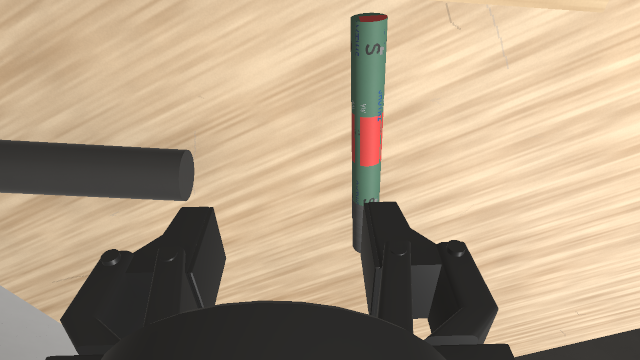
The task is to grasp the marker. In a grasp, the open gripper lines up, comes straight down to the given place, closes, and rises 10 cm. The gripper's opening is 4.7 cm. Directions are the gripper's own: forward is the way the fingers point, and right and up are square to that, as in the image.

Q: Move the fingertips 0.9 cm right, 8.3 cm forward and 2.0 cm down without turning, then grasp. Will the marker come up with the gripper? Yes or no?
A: No

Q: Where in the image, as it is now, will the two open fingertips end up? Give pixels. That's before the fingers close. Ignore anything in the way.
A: (274, 150) and (360, 148)

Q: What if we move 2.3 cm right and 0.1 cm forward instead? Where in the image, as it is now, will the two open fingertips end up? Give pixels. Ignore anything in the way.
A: (290, 230) and (431, 226)

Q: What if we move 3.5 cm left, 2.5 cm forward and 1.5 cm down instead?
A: (153, 217) and (267, 214)
